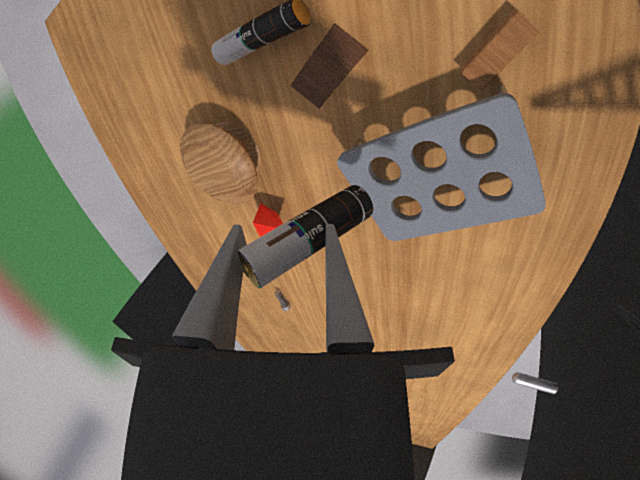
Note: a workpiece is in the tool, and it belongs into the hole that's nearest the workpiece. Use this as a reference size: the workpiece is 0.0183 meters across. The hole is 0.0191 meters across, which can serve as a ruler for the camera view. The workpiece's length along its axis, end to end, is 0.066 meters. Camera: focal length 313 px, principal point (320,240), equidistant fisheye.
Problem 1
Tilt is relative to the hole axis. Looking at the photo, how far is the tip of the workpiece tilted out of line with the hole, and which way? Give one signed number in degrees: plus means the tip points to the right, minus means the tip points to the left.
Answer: 25°
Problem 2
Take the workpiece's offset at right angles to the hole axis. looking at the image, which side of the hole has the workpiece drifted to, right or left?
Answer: left
